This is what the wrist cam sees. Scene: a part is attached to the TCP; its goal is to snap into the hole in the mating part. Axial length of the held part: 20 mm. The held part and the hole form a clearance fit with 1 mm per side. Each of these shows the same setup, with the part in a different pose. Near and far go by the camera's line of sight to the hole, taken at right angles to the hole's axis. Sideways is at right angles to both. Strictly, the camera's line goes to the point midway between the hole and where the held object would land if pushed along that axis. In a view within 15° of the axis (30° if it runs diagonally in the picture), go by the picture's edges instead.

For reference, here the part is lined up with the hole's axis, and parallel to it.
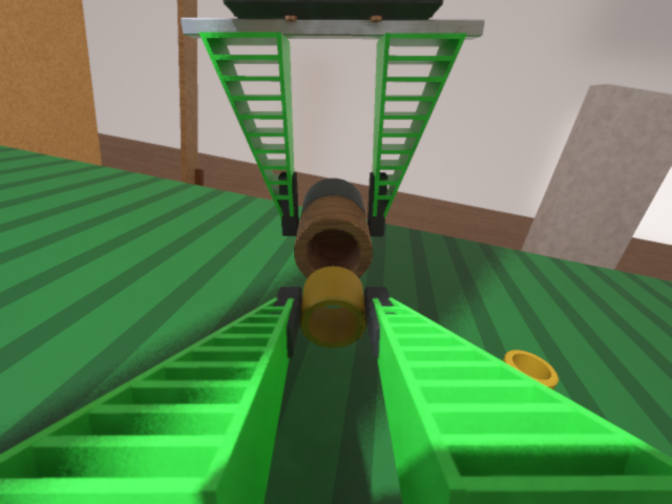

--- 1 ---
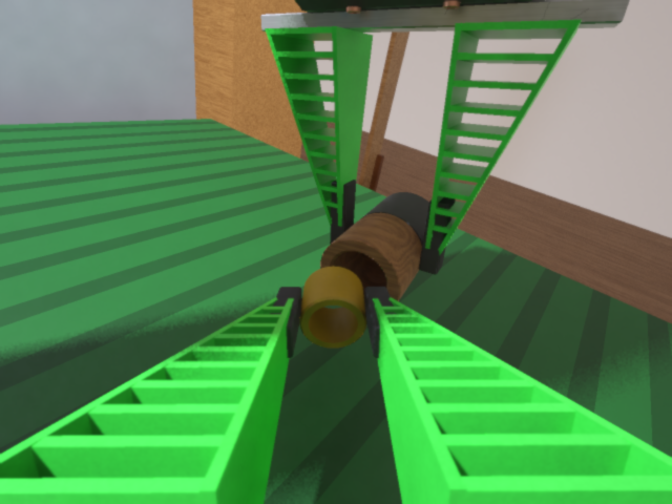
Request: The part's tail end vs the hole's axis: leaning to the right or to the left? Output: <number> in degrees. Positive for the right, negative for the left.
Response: 24

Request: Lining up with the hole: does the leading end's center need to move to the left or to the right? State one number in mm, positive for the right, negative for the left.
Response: 4.1

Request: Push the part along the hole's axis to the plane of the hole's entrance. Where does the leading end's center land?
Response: [347, 276]

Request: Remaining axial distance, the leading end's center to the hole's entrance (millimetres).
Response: 11.6 mm

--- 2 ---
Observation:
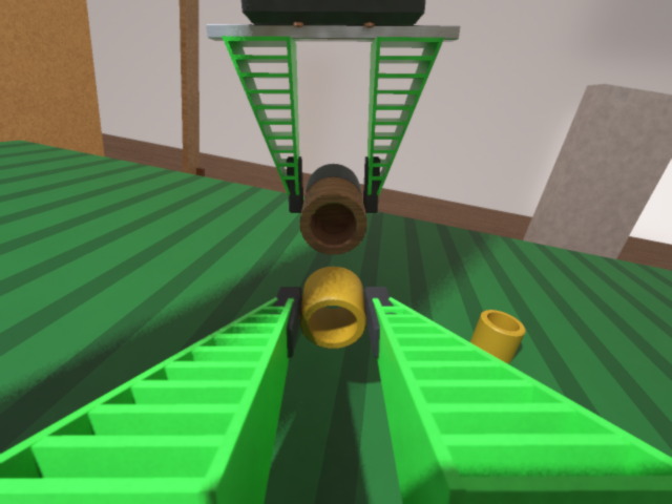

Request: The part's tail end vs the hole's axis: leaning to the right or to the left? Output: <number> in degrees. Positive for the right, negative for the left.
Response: 0

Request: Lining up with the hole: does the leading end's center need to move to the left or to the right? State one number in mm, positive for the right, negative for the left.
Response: 0.0

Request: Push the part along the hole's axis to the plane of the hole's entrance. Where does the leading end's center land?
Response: [333, 226]

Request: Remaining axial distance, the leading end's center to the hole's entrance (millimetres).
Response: 61.3 mm

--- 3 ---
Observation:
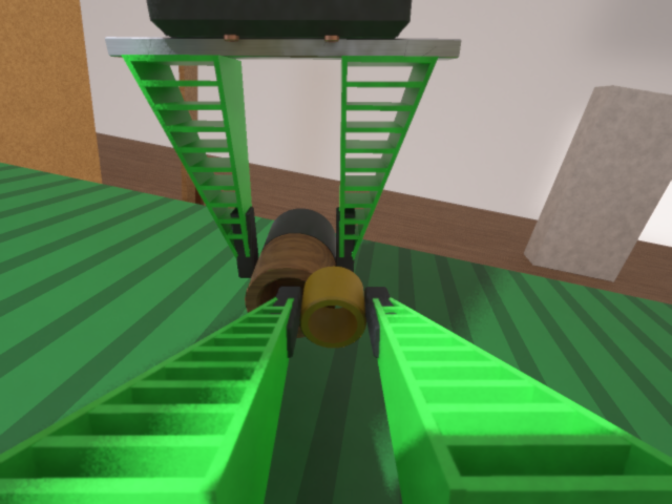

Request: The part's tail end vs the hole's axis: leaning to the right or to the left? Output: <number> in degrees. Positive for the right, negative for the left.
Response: -1

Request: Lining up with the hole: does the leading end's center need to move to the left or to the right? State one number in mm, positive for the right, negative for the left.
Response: -17.1

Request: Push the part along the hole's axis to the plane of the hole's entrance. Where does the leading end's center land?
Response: [333, 290]

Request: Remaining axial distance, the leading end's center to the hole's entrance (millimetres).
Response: 1.0 mm

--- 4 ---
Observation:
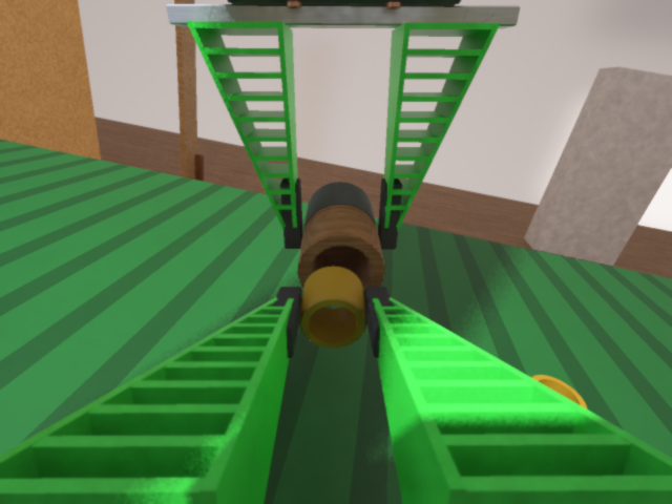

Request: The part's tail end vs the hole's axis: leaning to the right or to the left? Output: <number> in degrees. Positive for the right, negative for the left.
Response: 0

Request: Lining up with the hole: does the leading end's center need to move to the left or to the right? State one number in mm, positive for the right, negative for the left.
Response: 3.4

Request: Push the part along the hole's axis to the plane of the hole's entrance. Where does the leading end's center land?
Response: [333, 274]

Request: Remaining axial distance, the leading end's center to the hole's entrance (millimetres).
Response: 11.7 mm

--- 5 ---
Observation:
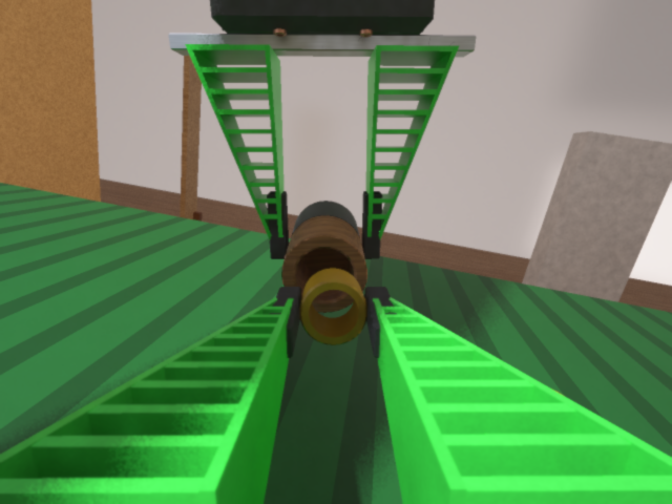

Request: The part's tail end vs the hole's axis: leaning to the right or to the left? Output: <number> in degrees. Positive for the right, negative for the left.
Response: 1

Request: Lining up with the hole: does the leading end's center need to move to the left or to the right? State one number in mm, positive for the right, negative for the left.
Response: -3.4

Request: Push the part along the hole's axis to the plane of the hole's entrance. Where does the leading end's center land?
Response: [332, 281]

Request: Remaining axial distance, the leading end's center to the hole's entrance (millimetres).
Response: 13.7 mm

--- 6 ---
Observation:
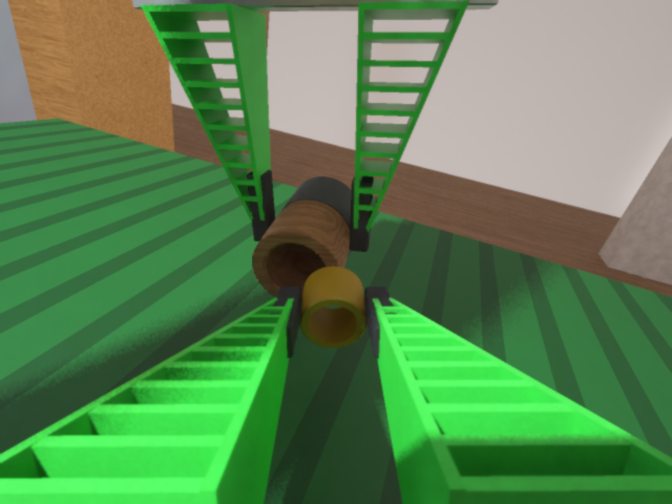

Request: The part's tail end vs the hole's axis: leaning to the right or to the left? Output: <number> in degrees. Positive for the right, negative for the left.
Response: 9

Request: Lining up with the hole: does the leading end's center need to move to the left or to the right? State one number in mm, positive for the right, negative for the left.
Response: -17.2

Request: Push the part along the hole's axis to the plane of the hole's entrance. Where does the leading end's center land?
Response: [334, 286]

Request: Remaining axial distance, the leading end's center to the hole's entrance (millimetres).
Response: 3.5 mm

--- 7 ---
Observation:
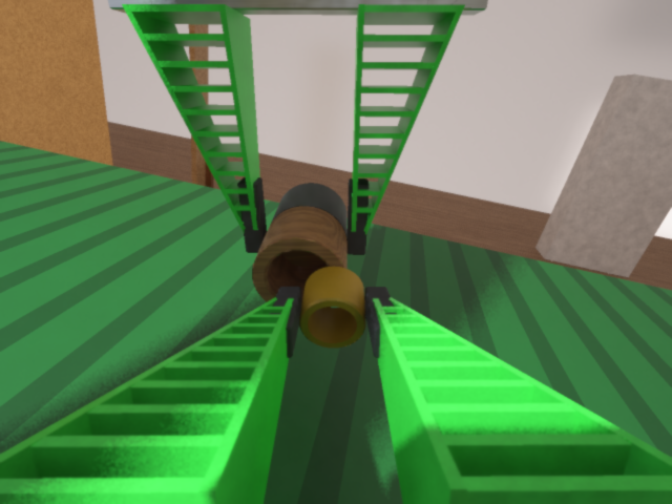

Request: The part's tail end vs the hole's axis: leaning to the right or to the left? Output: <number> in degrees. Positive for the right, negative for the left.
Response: 0

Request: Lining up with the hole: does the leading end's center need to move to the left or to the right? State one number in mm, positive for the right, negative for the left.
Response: -14.5

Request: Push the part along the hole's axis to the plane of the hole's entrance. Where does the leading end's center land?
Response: [334, 290]

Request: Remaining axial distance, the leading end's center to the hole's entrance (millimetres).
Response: 0.2 mm
